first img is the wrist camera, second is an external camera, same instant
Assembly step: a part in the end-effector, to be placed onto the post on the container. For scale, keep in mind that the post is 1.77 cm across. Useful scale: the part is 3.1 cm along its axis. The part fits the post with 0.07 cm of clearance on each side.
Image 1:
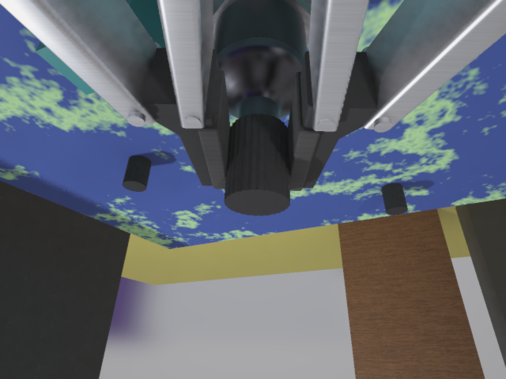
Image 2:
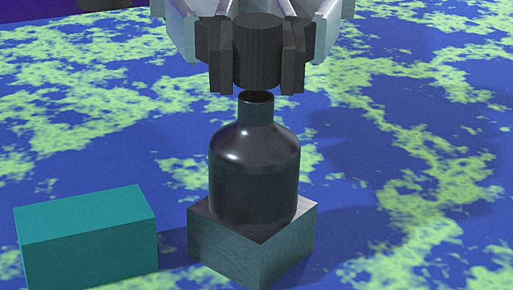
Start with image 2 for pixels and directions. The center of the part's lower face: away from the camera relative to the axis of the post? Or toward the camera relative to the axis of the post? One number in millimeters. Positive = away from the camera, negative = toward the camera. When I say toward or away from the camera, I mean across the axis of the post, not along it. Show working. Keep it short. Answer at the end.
Image 2: leading end at (256, 80), post at (256, 95)
Image 1: leading end at (258, 132), post at (258, 133)
Let g be the gap along the axis, d the offset away from image 2's camera, and s the offset to the right in image 2
s ≈ -0.1 mm
In image 2 it looks 7.2 mm out along the axis: 0.91 g + 0.41 d = 7.2
In image 1 it looks -0.1 mm out along the axis: 0.78 g - 0.62 d + 0.03 s = -0.1
Solving: g = 5.0 mm, d = 6.5 mm
Final answer: 6.5

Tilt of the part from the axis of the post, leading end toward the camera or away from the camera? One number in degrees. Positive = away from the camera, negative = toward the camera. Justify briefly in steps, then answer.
If it were straight, the part would be seen about 67° from end-on
It's seen about 66° from end-on
Its back end leans 67 - 66 = 1° toward the camera, so its leading end points away from the camera
Final answer: 1

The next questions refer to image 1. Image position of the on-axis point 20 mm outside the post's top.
(257, 173)

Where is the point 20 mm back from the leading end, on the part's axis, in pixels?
(257, 177)

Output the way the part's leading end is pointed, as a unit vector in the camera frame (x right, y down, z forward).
[0.03, -0.90, 0.44]

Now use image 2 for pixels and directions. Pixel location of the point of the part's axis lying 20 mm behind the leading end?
(257, 42)

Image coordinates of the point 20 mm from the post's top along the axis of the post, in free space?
(257, 56)

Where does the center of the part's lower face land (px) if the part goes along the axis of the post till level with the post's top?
(256, 90)

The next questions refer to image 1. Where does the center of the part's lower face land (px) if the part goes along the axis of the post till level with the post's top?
(259, 123)
